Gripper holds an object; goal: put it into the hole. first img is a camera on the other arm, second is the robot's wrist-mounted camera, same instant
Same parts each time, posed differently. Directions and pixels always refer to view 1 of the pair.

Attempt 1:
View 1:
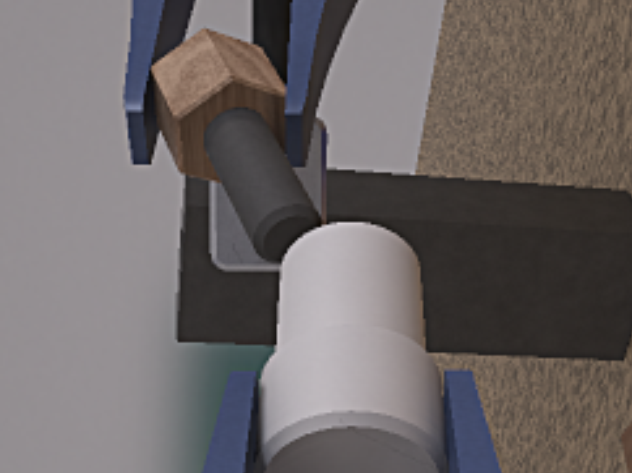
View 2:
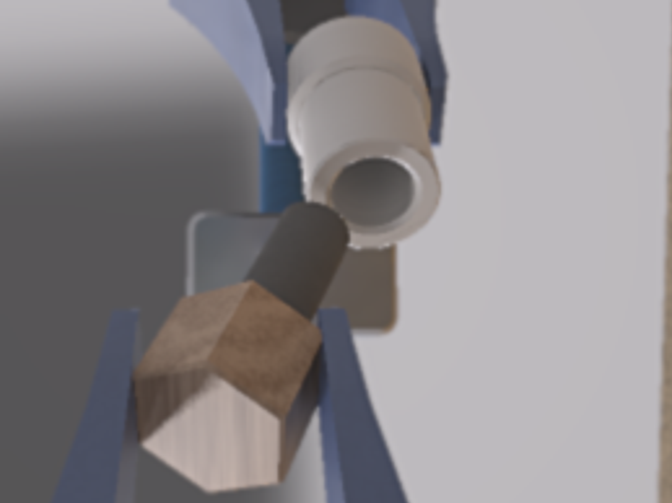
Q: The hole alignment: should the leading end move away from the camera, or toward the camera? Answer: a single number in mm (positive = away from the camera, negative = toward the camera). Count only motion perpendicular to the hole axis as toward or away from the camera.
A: +1.8

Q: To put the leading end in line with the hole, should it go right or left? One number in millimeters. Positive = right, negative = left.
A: +7.5

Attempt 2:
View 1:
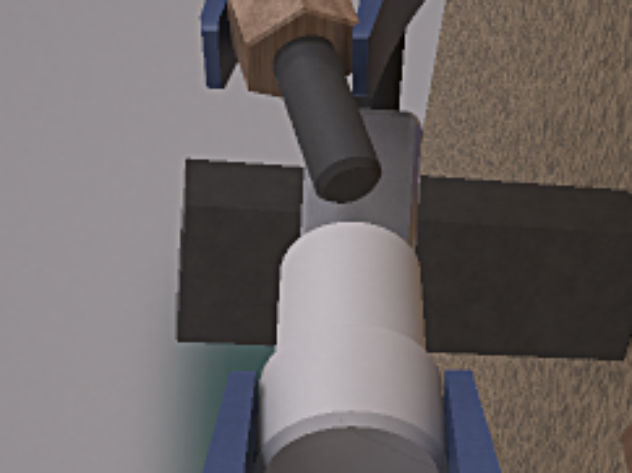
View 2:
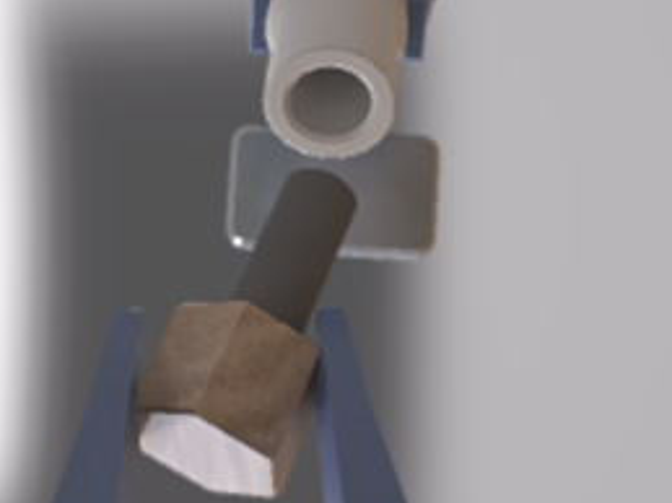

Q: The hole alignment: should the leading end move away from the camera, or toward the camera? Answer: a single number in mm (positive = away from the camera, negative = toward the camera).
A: +2.4

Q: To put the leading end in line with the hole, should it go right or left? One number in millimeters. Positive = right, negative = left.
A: -0.1

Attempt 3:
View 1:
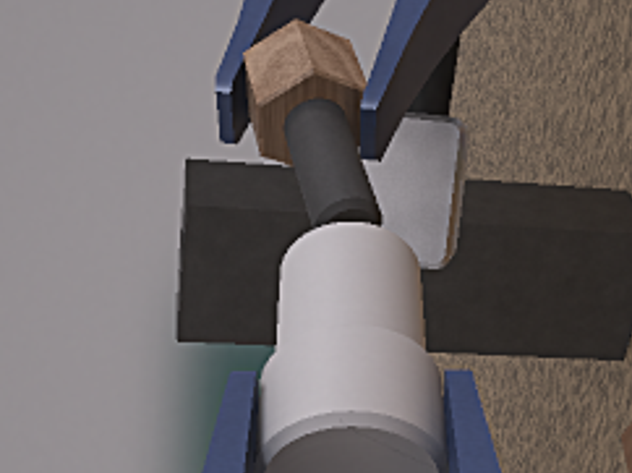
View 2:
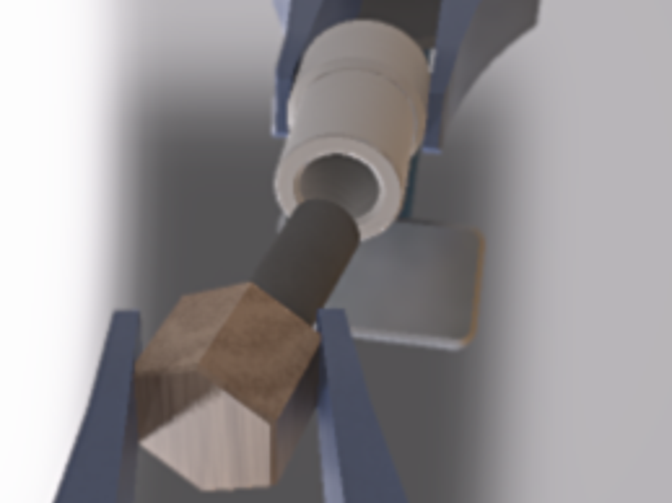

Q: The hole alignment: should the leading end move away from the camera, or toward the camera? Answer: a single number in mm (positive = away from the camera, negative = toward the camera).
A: -1.8

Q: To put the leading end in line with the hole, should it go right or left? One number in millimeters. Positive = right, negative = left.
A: 0.0
